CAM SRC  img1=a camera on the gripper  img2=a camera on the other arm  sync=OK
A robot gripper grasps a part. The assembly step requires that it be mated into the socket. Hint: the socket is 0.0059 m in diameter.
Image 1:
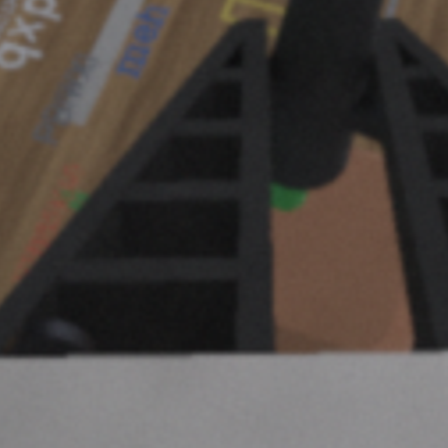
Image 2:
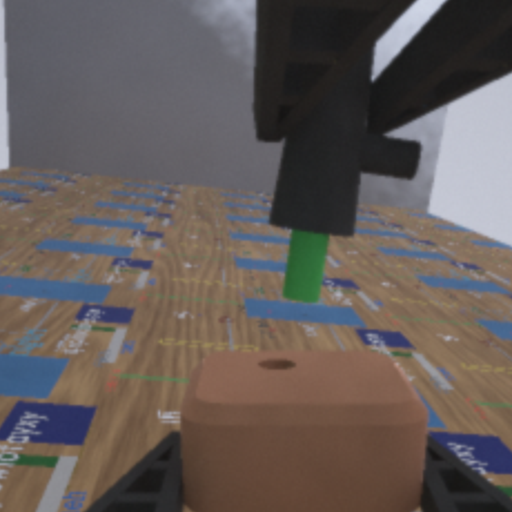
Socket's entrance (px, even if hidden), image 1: [284, 185]
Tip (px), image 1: [284, 192]
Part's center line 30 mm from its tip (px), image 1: [331, 17]
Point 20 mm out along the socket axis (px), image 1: [286, 84]
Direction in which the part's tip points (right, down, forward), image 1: [-0.15, 0.65, 0.75]
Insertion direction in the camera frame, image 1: [0.00, 0.66, 0.75]
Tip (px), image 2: [300, 299]
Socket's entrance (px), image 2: [277, 364]
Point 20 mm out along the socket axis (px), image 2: [278, 231]
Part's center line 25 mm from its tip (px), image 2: [330, 102]
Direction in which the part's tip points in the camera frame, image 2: [-0.14, 0.93, 0.34]
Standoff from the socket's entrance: 12 mm
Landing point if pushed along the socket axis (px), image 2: [298, 381]
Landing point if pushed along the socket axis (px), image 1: [283, 248]

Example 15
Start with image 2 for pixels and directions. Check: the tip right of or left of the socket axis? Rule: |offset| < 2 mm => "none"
Right

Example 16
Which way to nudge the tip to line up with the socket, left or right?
Left

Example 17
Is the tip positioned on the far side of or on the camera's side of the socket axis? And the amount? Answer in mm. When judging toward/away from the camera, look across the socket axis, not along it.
Camera's side, 9 mm

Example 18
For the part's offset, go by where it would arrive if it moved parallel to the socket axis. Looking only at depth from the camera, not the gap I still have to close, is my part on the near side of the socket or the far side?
It's on the near side.

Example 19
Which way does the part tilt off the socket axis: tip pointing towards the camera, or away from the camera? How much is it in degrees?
Towards, 3°

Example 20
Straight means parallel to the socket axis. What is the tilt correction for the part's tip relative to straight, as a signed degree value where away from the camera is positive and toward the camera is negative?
+3°

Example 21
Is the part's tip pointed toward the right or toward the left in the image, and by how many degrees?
Toward the left, 8°
